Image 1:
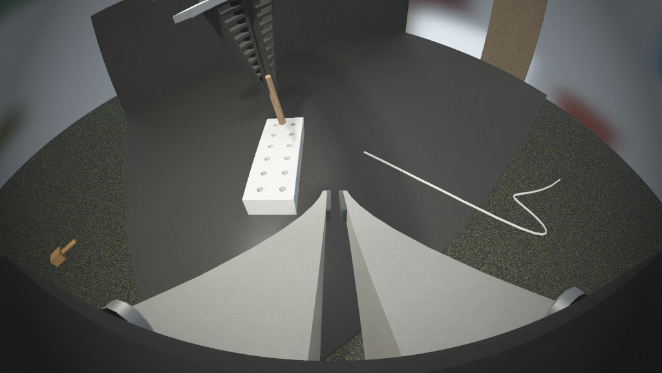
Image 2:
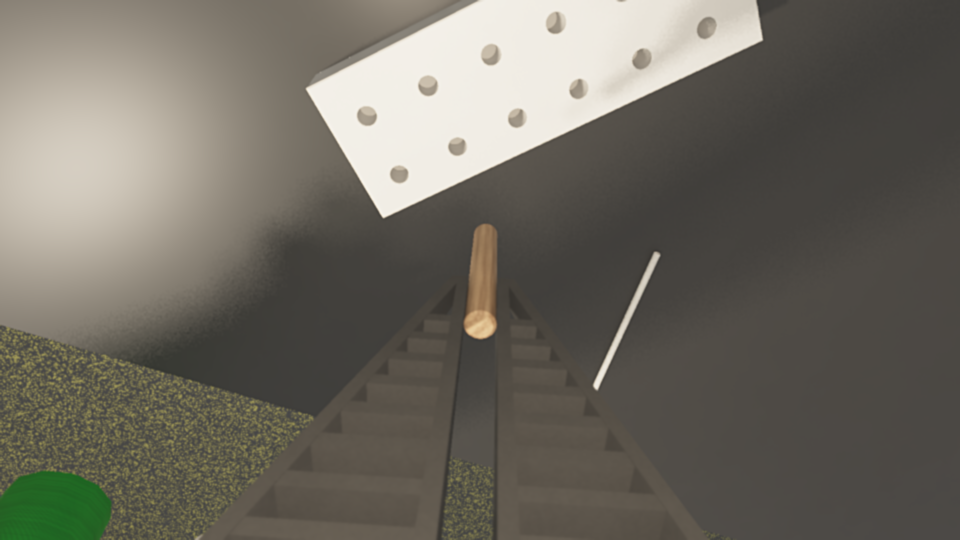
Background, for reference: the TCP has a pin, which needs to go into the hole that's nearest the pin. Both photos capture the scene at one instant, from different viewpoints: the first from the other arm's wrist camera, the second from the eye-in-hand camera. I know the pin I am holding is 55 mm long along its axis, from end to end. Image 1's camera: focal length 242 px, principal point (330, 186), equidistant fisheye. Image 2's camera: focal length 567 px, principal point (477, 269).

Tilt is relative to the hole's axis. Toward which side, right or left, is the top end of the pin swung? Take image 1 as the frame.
left

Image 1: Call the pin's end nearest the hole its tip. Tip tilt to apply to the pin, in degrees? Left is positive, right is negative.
+9°

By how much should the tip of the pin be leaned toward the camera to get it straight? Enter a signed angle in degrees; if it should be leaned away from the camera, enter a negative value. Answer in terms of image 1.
4°

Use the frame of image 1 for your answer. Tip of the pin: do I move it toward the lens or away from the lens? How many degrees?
Toward the lens, 4°

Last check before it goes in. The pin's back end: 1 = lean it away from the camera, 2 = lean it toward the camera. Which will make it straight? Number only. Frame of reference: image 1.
1

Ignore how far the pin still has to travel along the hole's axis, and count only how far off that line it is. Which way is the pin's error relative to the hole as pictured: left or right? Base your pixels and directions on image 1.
Right

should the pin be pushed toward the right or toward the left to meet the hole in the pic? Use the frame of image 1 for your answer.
toward the left
